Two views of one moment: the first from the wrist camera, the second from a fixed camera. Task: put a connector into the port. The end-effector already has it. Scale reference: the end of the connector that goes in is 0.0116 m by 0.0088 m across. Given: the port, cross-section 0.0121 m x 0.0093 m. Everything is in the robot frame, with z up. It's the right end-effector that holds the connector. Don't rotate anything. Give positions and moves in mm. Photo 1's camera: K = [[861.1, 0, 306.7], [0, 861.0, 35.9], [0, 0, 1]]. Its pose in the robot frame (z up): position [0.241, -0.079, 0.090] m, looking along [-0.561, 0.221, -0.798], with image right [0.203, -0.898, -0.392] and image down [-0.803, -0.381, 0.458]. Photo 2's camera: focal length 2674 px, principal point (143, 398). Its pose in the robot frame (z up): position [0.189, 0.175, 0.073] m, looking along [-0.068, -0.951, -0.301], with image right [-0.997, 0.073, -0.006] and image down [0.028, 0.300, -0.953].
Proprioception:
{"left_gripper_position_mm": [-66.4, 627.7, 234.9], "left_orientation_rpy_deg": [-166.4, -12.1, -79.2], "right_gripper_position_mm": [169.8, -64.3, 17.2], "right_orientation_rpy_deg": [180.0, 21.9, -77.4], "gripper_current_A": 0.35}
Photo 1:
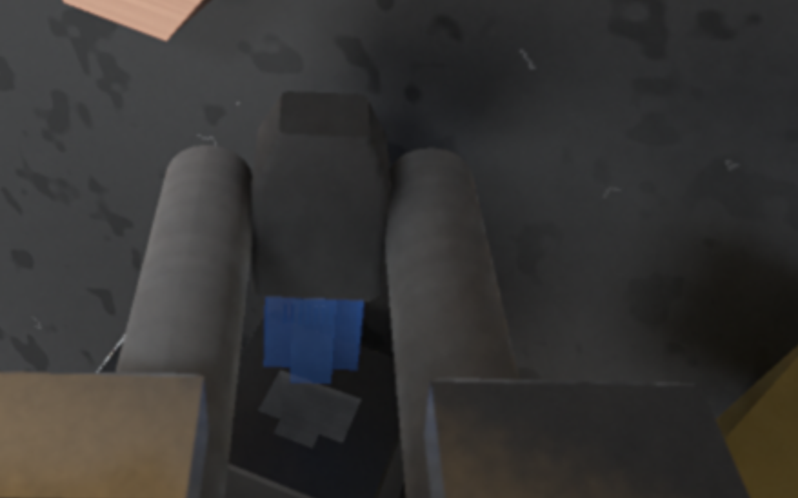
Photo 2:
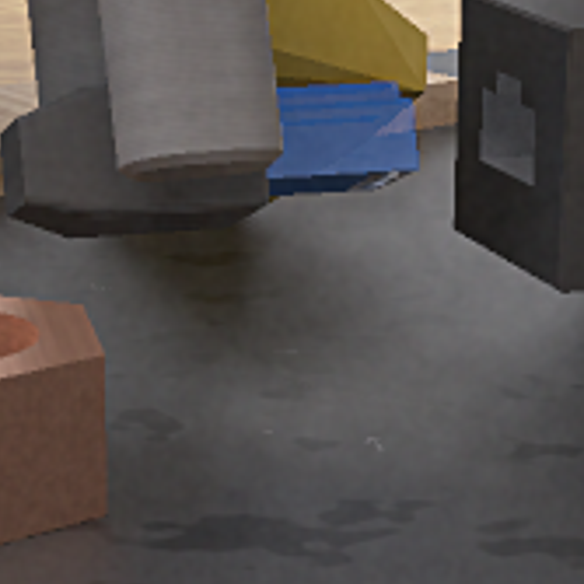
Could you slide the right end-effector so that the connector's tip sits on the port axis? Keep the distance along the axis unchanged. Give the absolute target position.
[169.8, -64.3, 17.2]
